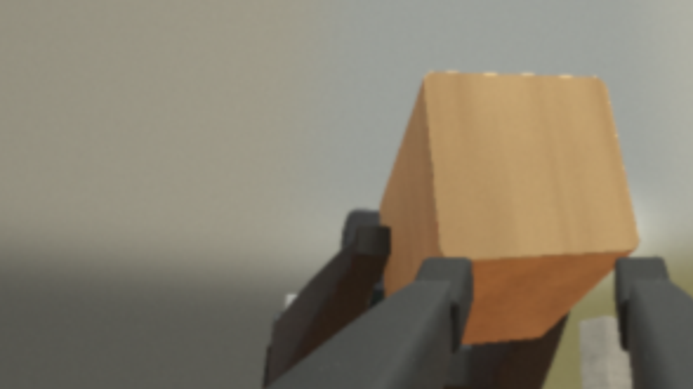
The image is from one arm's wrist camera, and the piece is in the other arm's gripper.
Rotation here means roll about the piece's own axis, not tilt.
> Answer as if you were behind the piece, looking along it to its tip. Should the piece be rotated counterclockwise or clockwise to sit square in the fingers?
Counterclockwise
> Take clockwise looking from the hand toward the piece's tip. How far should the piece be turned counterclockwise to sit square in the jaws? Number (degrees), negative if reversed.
7
